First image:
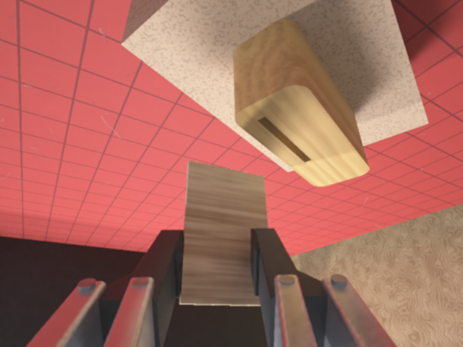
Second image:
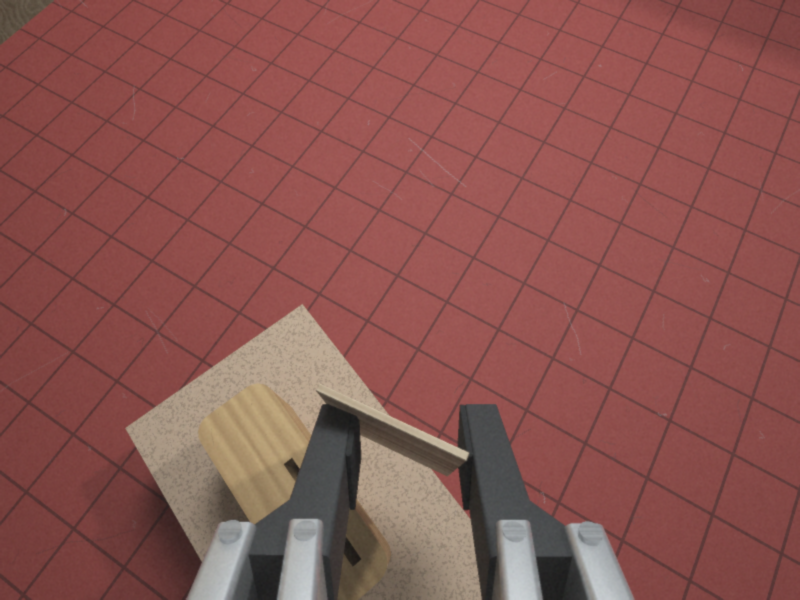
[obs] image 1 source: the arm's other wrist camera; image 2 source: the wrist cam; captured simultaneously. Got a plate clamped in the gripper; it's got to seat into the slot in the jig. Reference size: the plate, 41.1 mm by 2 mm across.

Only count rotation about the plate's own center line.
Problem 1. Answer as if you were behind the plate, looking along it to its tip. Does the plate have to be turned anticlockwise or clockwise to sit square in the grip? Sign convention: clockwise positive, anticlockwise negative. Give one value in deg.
-24.5

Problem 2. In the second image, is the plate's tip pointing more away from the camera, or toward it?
away

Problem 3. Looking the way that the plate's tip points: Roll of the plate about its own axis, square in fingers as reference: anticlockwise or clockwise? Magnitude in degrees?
clockwise, 24.5°
